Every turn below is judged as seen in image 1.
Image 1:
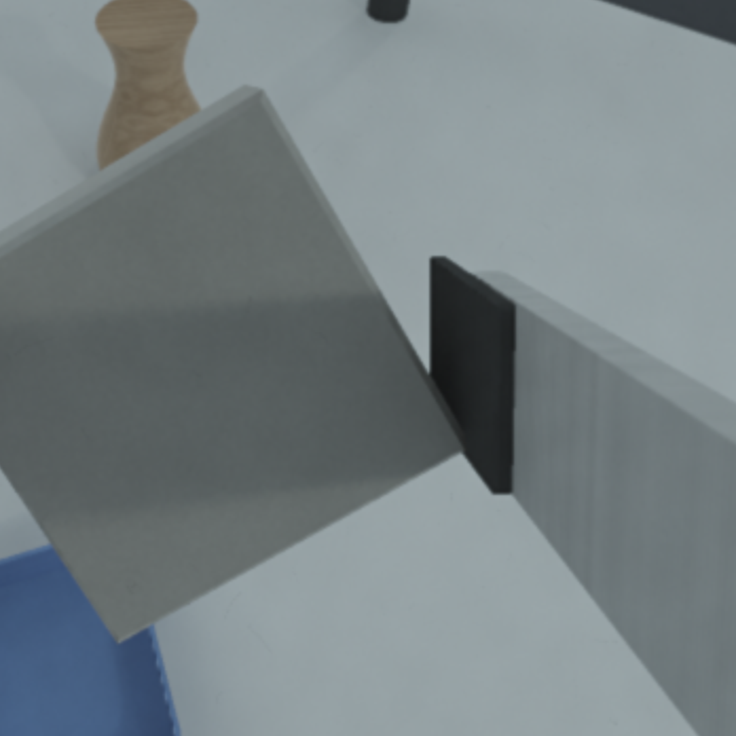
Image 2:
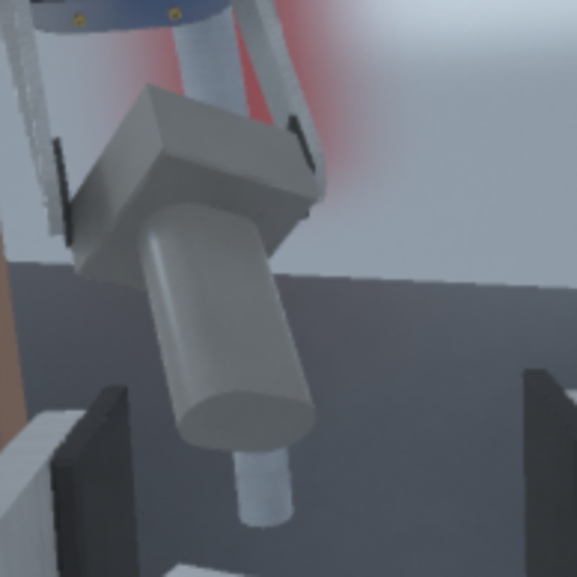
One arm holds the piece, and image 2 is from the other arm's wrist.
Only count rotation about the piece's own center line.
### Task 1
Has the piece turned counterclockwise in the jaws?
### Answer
yes
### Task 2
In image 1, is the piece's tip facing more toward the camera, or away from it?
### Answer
away
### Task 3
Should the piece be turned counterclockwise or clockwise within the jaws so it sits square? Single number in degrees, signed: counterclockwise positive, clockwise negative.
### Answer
-29
